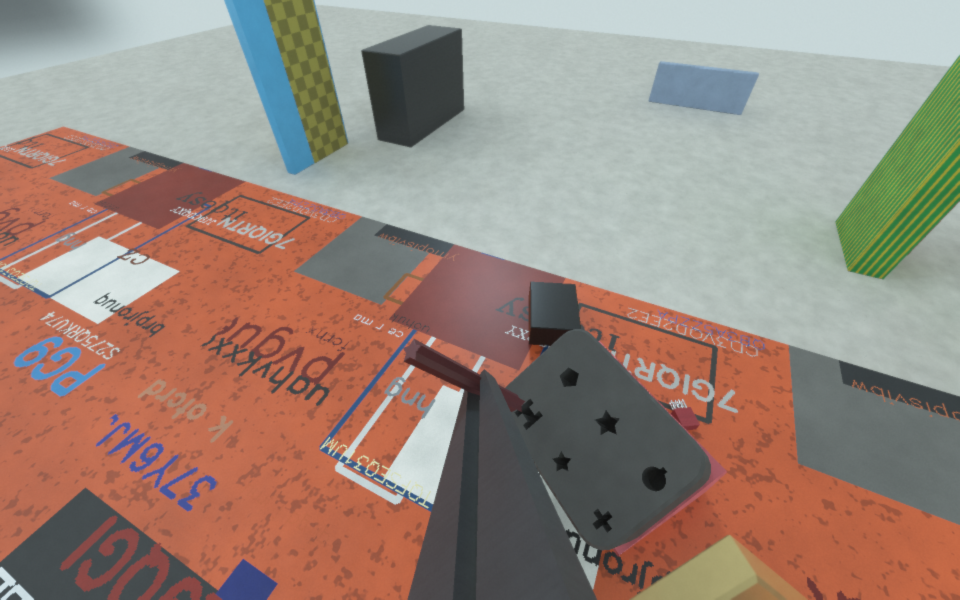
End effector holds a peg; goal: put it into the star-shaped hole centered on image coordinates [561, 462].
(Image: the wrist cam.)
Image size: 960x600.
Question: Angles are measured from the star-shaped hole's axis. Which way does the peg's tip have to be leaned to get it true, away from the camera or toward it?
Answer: Away
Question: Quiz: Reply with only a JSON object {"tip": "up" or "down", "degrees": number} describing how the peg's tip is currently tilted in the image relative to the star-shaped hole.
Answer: {"tip": "down", "degrees": 2.8}
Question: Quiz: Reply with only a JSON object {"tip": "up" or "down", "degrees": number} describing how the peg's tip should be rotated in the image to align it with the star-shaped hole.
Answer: {"tip": "up", "degrees": 2.8}
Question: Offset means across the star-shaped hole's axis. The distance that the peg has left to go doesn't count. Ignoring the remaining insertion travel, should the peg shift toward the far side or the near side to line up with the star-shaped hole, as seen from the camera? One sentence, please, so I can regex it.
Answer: It should shift toward the near side.
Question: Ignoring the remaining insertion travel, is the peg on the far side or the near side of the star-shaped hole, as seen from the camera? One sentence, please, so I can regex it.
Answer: It is on the far side.
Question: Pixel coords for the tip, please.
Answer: (517, 404)
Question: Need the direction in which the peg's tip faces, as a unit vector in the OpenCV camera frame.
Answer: [0.54, 0.43, 0.73]
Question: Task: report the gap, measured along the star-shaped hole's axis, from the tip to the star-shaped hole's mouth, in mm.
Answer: 9.9 mm
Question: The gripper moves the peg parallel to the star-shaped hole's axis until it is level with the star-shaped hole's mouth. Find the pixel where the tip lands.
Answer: (525, 407)
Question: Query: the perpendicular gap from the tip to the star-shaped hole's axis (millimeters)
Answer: 32.3 mm
